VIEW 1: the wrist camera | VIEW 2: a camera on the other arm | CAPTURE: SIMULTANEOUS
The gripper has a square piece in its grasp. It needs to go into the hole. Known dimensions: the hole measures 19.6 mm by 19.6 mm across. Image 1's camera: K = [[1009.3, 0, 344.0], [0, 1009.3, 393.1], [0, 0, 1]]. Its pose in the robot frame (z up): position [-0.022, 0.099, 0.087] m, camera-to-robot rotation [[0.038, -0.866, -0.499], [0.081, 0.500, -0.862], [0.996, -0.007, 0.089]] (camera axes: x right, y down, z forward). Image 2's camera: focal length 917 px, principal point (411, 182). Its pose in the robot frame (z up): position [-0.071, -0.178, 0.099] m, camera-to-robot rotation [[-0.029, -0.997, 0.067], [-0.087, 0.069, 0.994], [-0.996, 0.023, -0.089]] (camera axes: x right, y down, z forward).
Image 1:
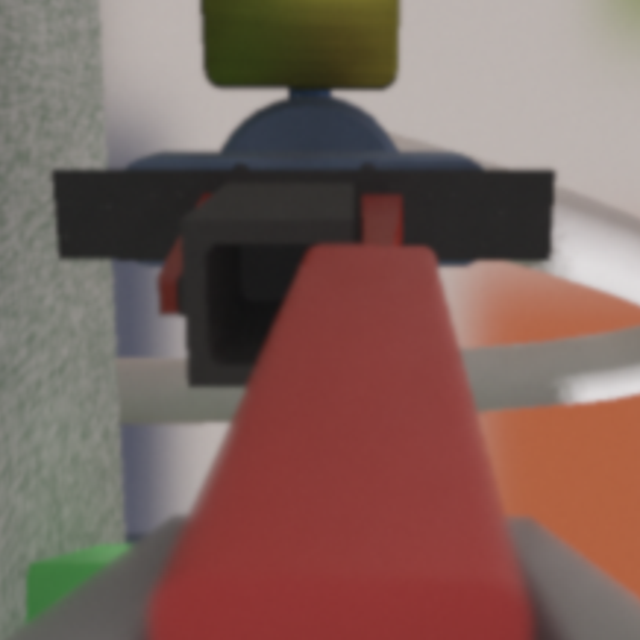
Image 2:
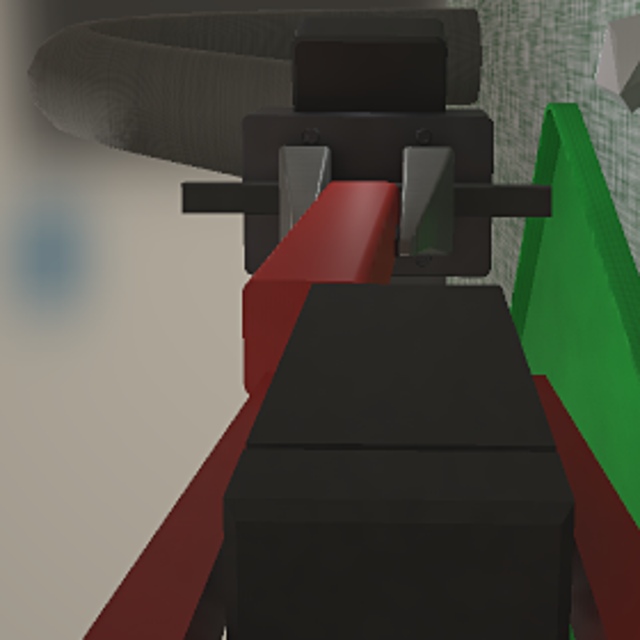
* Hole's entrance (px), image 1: (268, 305)
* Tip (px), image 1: (370, 310)
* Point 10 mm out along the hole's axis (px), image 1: (263, 319)
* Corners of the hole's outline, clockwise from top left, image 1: (203, 243), (330, 243), (330, 366), (208, 365)
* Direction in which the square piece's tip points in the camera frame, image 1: [0.04, -0.30, 0.95]
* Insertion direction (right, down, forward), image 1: [0.01, -0.29, 0.96]
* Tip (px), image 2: (304, 340)
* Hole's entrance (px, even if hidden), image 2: (405, 374)
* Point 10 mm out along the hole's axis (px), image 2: (406, 350)
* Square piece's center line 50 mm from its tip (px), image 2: (340, 263)
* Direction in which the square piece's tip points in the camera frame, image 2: [-0.04, 0.15, -0.99]
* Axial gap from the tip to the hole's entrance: 10.0 mm
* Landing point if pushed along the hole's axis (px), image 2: (295, 363)
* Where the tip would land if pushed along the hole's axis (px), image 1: (369, 296)

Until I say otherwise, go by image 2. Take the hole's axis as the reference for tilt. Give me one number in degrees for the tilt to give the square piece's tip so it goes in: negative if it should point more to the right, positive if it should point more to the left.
-2°

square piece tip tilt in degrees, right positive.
-2

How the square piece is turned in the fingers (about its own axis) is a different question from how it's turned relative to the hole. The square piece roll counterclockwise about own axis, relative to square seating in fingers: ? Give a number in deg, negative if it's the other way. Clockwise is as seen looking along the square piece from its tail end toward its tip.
0

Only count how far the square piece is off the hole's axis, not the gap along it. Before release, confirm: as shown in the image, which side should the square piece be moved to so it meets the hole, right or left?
Right

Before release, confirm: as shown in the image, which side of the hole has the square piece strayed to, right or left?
Left

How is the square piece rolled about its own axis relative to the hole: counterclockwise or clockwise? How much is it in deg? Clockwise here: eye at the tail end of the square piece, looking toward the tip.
0 deg

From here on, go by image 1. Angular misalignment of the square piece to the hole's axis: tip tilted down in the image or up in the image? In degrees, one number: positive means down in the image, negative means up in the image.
-1

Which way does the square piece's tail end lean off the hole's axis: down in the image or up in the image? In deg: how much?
Down, 1 deg
